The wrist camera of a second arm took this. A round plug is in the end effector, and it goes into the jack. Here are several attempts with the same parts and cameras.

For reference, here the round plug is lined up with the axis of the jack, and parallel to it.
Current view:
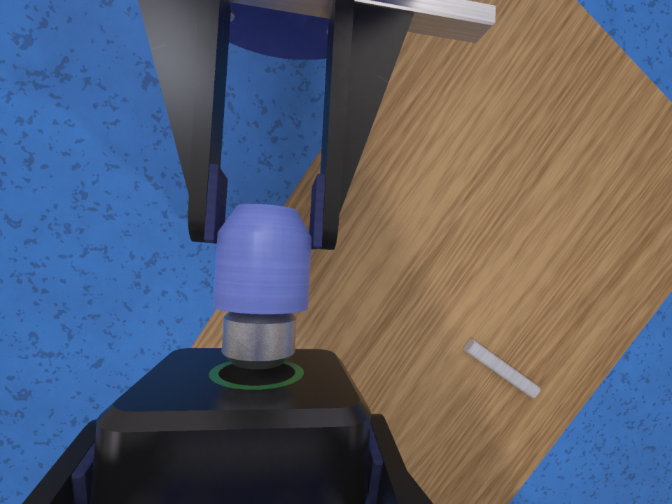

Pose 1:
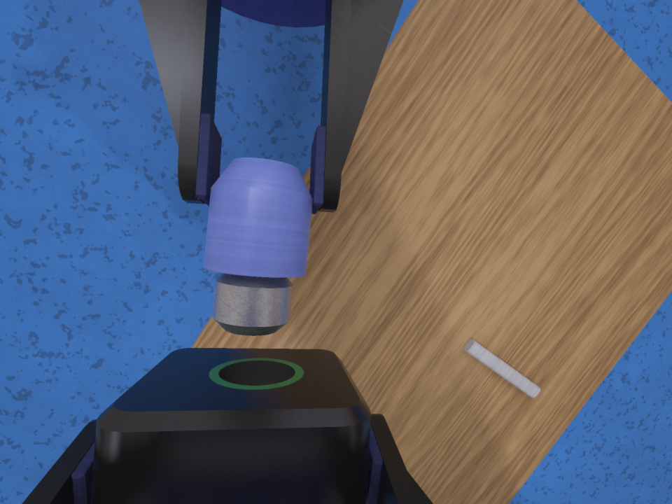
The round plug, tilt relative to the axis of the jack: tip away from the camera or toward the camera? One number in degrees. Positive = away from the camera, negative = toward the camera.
3.5
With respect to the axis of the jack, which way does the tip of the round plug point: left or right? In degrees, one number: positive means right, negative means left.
-1.7
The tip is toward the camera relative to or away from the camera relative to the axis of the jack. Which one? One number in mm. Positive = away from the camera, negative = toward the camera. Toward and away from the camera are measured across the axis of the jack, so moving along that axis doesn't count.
-4.8
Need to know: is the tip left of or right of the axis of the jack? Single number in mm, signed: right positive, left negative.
-2.2
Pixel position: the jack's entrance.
(257, 371)
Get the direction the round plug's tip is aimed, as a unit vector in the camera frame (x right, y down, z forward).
[-0.10, 1.00, 0.02]

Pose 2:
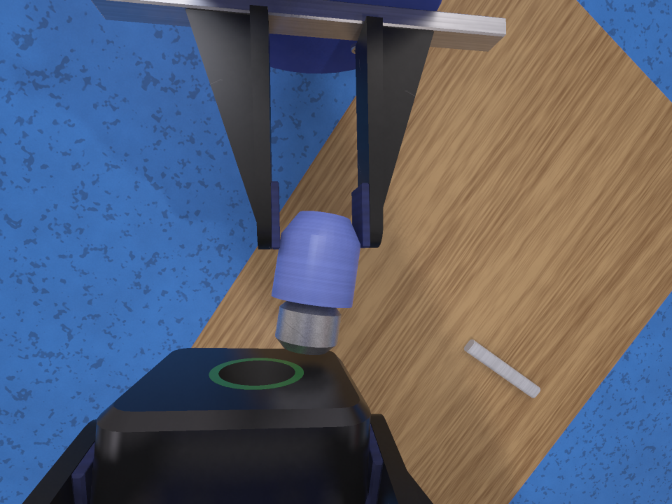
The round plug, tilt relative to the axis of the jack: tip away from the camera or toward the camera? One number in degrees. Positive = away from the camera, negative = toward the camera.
-1.3
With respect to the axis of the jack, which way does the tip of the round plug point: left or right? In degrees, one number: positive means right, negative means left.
-5.4
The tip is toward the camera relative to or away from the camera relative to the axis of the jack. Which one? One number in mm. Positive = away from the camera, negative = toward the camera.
10.3
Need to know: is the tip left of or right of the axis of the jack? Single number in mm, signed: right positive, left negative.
12.4
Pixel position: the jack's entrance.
(257, 371)
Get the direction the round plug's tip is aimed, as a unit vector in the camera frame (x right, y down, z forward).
[-0.14, 0.99, -0.07]

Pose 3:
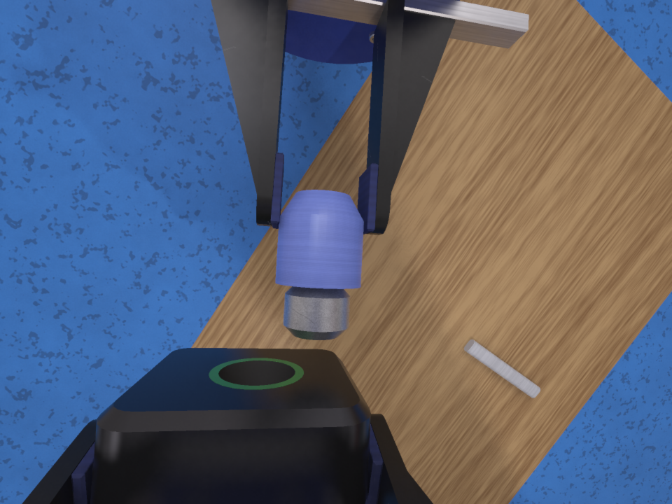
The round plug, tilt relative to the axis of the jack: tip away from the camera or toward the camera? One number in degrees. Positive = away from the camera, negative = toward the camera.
0.0
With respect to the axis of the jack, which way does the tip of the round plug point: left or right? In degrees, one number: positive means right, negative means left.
0.0
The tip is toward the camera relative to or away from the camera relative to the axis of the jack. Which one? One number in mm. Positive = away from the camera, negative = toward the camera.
6.0
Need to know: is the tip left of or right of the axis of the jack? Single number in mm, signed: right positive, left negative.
14.7
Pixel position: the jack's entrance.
(257, 371)
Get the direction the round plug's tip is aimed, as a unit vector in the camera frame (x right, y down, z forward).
[-0.05, 1.00, -0.04]

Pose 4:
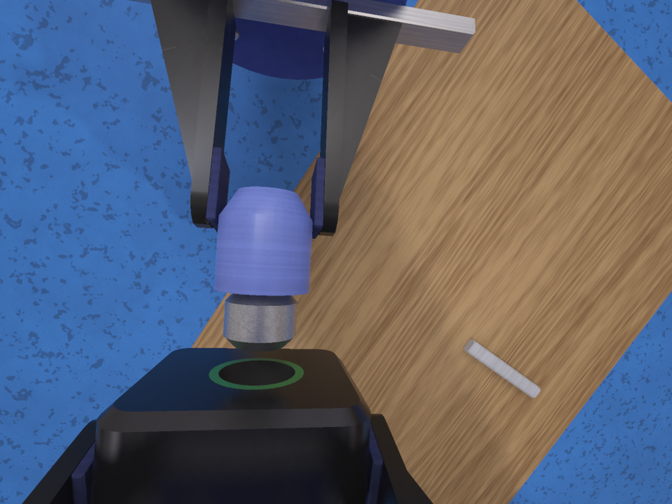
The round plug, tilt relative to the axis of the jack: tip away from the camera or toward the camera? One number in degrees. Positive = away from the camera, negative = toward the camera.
0.1
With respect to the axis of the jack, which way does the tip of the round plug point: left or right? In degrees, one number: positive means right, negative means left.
0.0
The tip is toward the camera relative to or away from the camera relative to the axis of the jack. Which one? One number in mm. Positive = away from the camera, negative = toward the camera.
0.1
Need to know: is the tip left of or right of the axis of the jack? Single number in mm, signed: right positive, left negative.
0.0
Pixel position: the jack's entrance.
(257, 371)
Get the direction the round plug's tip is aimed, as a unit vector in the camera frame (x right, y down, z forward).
[-0.05, 1.00, -0.04]

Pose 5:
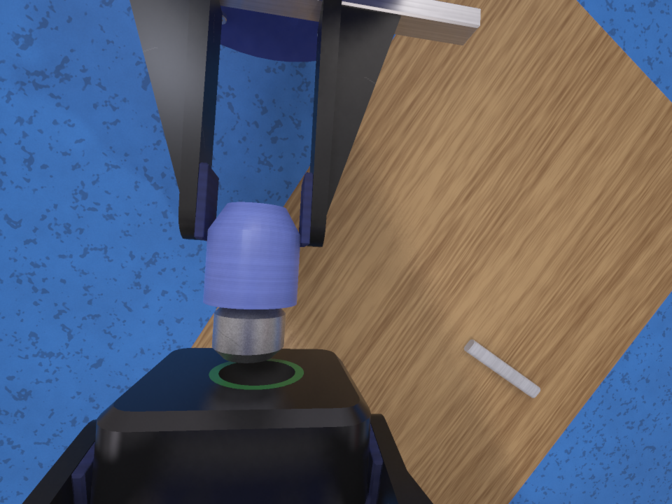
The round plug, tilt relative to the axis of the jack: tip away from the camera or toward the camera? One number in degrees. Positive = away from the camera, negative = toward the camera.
0.4
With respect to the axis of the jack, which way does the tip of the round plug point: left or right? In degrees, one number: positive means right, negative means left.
0.0
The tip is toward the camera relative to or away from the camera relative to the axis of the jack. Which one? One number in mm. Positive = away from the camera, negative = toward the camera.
2.9
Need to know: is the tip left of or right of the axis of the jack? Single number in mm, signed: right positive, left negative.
-2.7
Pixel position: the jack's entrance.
(257, 371)
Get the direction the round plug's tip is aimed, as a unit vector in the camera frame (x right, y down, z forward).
[-0.05, 1.00, -0.03]

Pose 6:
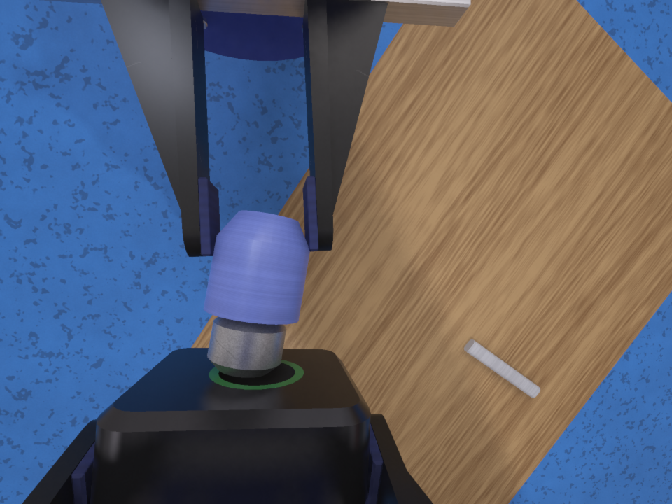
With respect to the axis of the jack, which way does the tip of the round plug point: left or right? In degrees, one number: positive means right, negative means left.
-6.2
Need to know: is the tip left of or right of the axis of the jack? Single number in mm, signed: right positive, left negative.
-3.7
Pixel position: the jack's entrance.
(257, 371)
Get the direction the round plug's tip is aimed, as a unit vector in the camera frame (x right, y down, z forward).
[-0.16, 0.99, -0.06]

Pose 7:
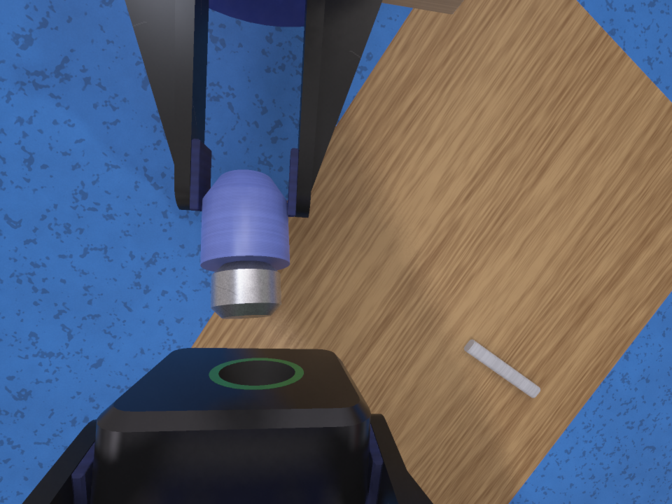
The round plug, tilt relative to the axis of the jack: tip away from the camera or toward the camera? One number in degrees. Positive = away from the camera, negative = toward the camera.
-13.5
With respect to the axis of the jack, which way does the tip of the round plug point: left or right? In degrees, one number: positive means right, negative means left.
4.1
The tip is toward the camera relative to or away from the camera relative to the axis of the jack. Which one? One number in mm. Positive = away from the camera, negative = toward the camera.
4.2
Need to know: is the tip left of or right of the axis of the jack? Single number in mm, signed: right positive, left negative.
-3.6
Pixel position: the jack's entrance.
(257, 371)
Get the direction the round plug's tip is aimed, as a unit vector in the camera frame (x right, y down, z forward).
[0.07, 0.97, -0.25]
